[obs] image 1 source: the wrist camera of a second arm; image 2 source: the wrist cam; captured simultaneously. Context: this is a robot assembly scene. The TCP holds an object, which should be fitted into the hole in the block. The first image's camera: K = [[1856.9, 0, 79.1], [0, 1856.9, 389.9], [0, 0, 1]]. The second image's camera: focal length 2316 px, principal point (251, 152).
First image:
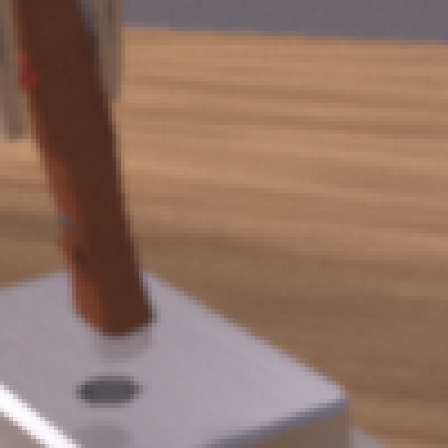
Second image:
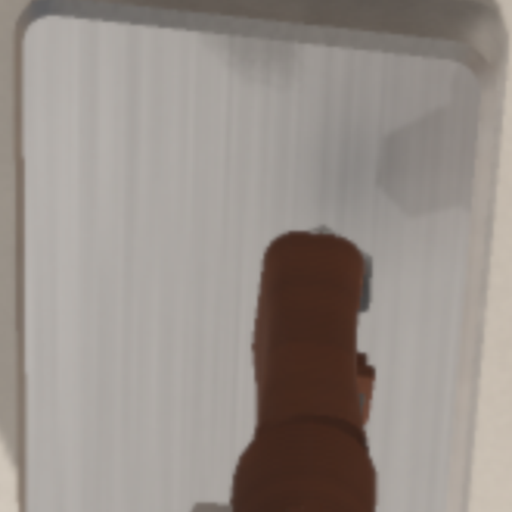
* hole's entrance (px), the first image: (109, 390)
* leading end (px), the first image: (122, 347)
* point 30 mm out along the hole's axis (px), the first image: (98, 188)
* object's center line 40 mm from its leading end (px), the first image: (61, 75)
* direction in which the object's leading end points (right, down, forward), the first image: [0.20, 0.83, 0.52]
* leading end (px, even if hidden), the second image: (308, 274)
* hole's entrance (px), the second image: (320, 277)
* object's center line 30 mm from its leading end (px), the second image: (303, 481)
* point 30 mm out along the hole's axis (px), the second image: (248, 465)
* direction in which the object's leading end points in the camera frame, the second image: [0.03, -0.42, 0.90]
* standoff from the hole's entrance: 8.5 mm
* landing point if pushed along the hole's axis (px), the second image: (326, 228)
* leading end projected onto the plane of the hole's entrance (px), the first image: (125, 403)
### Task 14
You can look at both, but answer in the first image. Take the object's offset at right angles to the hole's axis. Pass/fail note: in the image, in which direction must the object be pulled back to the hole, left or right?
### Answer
Left
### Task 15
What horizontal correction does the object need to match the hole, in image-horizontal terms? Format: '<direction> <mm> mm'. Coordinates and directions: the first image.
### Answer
left 2.1 mm
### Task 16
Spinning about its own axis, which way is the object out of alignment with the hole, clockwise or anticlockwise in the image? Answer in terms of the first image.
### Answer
It's out clockwise.
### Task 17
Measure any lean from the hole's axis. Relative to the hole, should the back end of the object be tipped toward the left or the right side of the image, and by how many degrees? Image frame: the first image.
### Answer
Toward the right side, 8 degrees
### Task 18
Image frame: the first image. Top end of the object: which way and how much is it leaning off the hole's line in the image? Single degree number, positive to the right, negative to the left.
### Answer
-8°
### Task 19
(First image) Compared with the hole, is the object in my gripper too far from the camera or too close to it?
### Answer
It's too close to the camera.
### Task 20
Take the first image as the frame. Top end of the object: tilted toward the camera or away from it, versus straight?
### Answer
Toward
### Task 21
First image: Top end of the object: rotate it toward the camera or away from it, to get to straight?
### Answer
Away
